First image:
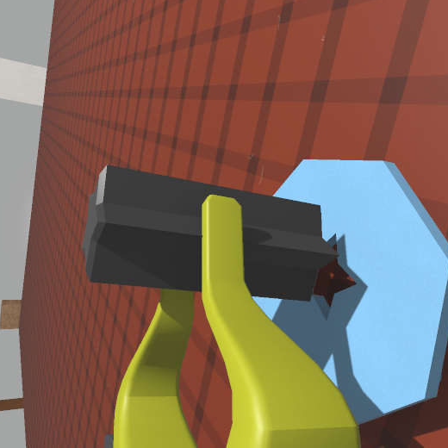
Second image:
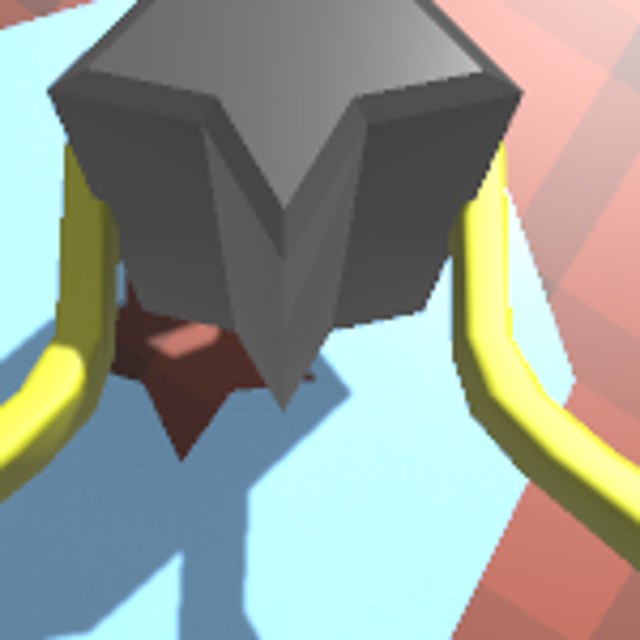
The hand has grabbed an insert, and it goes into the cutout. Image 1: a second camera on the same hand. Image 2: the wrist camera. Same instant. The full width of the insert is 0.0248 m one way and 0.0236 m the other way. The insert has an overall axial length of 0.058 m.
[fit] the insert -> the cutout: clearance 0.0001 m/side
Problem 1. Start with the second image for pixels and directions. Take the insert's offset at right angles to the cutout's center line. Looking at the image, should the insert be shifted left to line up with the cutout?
Yes
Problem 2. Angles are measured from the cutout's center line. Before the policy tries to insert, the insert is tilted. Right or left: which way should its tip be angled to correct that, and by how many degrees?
Left, 3.2 degrees
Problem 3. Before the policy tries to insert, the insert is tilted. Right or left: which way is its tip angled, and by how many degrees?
Right, 3.2 degrees
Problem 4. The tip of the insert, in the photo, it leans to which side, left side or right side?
right
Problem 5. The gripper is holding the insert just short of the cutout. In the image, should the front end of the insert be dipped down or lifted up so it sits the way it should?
up
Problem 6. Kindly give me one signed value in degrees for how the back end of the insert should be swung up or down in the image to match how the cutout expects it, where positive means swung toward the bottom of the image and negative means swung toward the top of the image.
+5.1°
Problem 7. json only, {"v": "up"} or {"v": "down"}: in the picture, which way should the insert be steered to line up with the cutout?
{"v": "down"}
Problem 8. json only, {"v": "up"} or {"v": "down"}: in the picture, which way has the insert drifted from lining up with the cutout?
{"v": "up"}
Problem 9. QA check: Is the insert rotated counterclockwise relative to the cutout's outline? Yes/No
Yes
